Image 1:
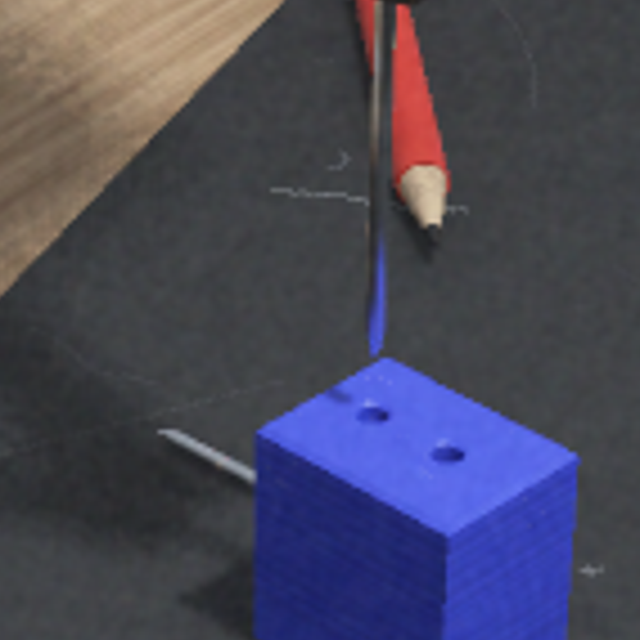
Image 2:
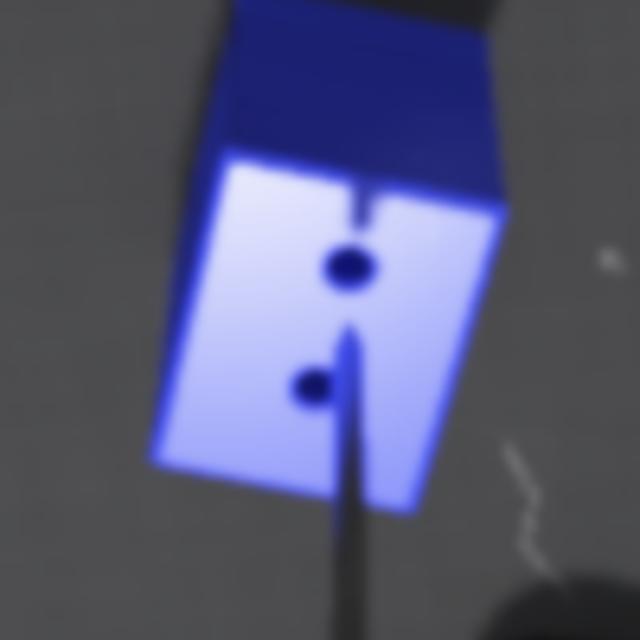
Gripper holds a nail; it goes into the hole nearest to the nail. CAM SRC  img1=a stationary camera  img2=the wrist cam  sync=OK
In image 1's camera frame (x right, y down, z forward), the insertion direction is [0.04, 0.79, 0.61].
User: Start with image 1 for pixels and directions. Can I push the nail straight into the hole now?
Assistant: Yes. It's lined up and straight, so push it straight in.
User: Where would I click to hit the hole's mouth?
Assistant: (372, 412)
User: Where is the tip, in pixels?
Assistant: (374, 355)
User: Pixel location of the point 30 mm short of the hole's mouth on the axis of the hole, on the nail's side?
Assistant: (378, 210)
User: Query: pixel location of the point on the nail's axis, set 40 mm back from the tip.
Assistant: (383, 76)
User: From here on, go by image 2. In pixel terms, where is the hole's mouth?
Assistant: (349, 268)
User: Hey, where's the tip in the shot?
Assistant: (349, 322)
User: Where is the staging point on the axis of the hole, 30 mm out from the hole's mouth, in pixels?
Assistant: (349, 473)
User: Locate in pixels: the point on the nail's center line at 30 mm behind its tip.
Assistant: (349, 543)
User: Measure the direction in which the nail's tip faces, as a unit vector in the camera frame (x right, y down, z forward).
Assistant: [0.00, -0.40, 0.92]
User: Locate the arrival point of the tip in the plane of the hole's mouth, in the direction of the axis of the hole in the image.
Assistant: (349, 268)
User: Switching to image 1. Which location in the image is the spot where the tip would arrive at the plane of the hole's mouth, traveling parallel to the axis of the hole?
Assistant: (372, 412)
